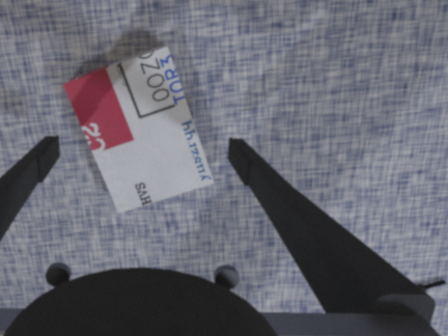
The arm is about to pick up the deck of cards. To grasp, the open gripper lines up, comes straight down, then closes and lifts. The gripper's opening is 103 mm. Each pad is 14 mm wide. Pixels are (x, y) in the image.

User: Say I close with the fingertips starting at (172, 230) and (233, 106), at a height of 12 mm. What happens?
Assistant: It slips out as the fingers close.
